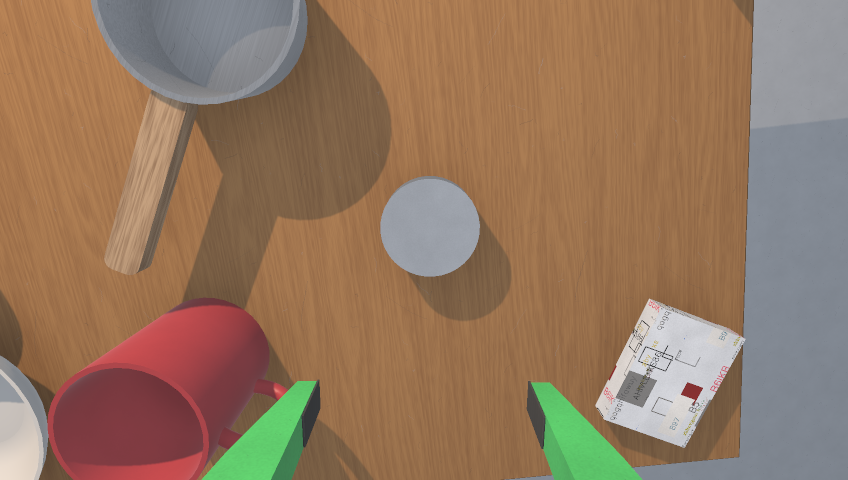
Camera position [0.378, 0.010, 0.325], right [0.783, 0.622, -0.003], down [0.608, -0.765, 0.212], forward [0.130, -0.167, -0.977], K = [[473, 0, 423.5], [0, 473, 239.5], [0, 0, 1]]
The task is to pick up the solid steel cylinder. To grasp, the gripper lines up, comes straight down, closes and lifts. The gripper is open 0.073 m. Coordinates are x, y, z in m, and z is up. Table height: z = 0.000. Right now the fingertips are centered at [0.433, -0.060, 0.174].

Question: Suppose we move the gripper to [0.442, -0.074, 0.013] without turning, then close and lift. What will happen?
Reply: The fingers miss it, and close on air.

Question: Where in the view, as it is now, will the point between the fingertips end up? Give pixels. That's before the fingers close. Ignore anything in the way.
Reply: [421, 293]
